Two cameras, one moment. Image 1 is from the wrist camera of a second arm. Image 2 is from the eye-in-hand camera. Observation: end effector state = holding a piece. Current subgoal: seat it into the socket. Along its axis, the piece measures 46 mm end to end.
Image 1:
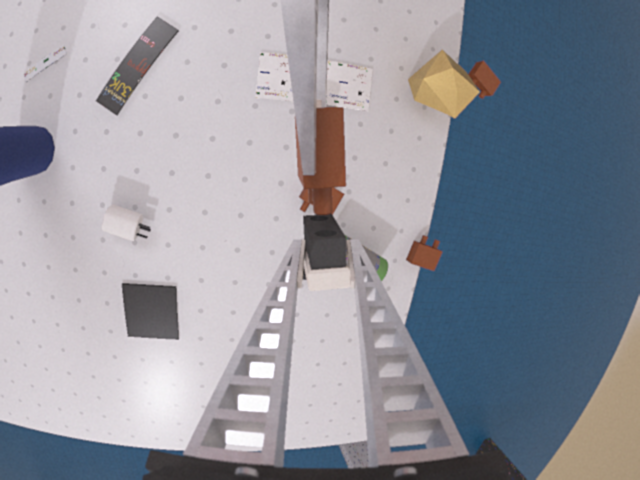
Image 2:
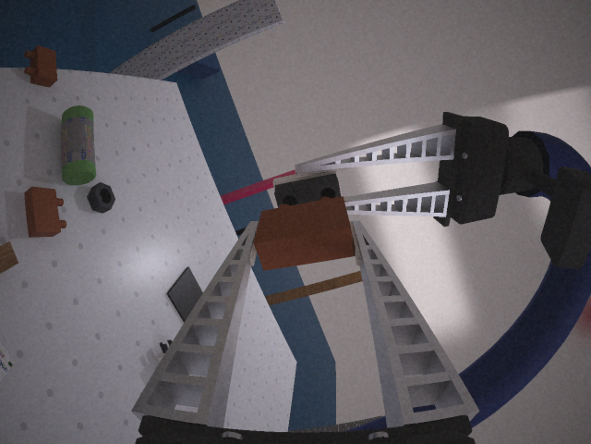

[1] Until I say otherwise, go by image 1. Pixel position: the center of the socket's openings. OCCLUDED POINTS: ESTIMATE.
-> (322, 225)

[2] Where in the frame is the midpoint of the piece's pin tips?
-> (319, 207)

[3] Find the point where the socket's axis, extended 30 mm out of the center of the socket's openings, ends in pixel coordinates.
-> (320, 163)

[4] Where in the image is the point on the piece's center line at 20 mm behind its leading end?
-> (318, 166)

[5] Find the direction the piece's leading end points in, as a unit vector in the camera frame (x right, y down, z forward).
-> [0.04, 0.95, 0.32]

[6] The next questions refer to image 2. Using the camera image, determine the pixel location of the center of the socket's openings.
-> (308, 198)

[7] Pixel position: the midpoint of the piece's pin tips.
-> (304, 206)

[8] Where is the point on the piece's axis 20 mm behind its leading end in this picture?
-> (304, 222)

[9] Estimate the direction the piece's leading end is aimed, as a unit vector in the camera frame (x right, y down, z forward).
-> [0.01, -0.53, 0.85]

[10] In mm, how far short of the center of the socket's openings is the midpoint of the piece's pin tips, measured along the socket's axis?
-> 8.1 mm

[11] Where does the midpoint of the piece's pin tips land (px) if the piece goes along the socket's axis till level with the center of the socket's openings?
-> (304, 200)

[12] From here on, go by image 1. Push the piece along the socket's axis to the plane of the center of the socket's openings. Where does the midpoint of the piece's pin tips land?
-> (320, 223)

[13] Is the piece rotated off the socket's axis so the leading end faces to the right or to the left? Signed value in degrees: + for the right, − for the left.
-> 0.8

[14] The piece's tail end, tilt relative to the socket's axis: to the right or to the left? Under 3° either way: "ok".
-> ok

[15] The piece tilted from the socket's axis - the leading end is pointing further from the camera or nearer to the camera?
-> nearer

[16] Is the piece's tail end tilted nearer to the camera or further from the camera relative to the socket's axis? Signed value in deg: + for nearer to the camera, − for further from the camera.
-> -2.0

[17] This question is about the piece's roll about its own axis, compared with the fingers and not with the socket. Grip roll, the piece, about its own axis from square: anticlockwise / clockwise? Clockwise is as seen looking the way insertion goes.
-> anticlockwise

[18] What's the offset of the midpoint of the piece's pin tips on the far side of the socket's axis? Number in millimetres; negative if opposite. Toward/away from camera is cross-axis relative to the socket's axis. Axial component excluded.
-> 2.8

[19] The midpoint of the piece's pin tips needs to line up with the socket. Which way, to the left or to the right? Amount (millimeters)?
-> 0.8 mm right

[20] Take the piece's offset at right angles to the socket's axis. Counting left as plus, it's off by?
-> 0.8 mm

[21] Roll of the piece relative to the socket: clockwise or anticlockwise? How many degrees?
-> 0.1° clockwise

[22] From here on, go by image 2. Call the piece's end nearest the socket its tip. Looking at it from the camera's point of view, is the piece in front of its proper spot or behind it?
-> behind

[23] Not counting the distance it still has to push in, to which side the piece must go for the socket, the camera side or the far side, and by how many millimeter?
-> To the camera side, 0.8 mm.
